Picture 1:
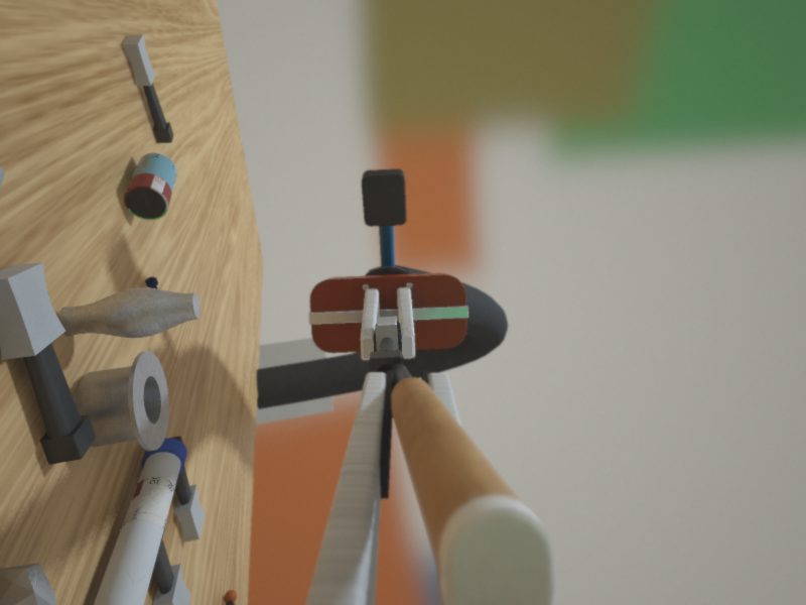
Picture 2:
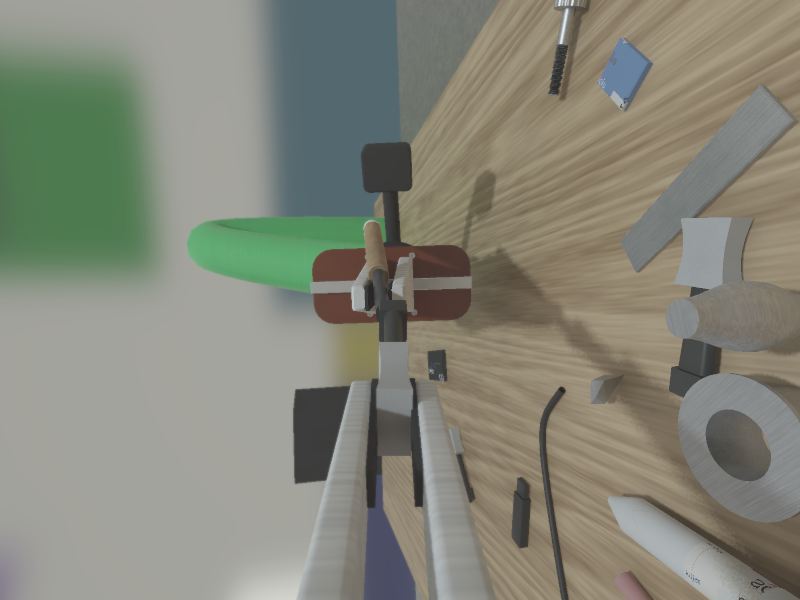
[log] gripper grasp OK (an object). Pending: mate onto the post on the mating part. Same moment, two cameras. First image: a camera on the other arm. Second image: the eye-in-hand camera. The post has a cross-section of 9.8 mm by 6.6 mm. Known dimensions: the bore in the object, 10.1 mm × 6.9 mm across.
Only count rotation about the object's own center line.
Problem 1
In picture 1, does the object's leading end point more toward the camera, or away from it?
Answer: toward
